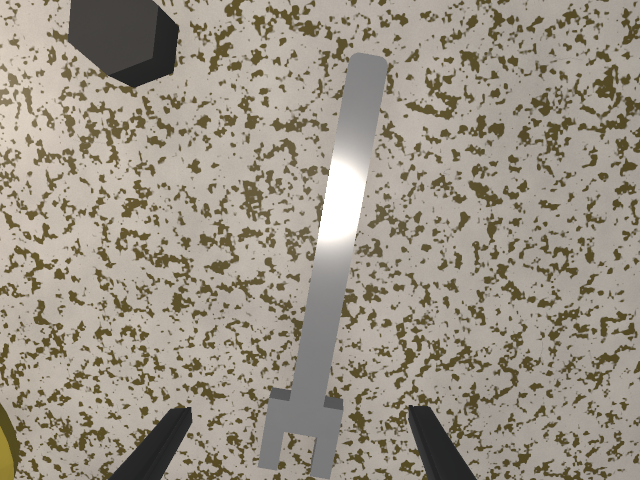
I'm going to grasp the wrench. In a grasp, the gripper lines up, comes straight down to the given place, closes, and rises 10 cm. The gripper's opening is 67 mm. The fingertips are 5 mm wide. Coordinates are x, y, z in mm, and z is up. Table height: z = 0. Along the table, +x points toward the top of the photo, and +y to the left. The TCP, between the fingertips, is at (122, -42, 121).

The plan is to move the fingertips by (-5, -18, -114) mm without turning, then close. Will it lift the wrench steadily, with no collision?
Yes.
